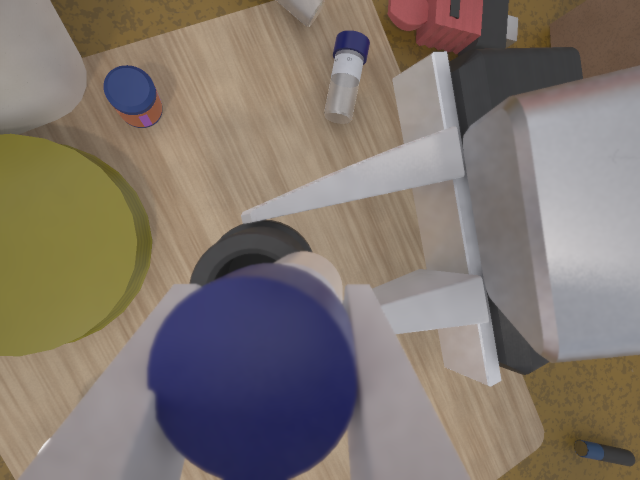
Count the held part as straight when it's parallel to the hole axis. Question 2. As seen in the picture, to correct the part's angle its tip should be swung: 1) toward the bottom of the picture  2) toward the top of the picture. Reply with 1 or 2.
2
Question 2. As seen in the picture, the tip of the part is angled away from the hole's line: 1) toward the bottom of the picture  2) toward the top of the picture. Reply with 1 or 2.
1
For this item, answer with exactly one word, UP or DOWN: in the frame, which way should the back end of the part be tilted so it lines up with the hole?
DOWN
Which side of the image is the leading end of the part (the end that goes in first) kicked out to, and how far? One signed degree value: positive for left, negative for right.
-7.3°
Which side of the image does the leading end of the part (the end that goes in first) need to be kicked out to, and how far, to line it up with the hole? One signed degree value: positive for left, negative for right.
7.3°
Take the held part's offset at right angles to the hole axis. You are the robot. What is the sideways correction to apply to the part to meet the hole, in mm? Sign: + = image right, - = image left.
-10.7 mm
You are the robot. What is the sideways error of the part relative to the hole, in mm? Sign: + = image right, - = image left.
+10.7 mm
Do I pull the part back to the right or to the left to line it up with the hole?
left
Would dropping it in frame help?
Yes
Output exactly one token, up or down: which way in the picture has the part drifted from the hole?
up
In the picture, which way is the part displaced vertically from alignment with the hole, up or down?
Up
